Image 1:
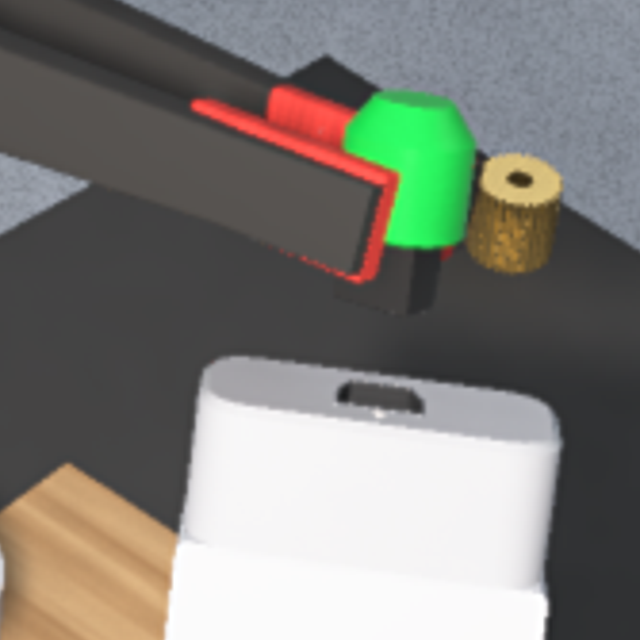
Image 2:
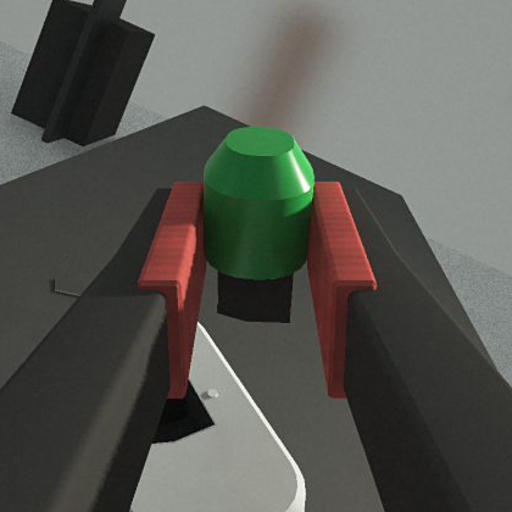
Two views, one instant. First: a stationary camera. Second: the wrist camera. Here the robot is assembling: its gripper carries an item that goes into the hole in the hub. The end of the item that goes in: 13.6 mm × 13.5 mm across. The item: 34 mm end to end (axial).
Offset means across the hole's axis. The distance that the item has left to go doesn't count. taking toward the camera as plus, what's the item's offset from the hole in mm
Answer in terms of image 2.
-6.8 mm
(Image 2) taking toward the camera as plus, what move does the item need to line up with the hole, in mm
+6.8 mm
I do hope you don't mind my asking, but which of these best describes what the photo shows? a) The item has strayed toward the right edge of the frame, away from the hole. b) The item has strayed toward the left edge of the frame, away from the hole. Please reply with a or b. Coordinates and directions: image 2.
a
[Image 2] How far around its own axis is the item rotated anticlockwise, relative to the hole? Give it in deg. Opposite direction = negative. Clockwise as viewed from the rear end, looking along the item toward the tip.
-29
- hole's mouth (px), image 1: (380, 396)
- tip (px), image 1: (389, 300)
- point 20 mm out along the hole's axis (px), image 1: (394, 283)
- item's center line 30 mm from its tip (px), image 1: (412, 123)
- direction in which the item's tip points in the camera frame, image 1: [-0.08, 0.97, 0.21]
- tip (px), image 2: (253, 299)
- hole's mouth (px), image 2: (167, 412)
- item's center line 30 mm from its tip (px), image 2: (259, 161)
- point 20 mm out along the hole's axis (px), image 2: (165, 332)
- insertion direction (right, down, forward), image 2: [-0.04, 0.91, 0.40]
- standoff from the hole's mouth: 21.9 mm
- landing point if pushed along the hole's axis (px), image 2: (249, 383)
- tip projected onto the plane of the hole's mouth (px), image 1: (373, 427)
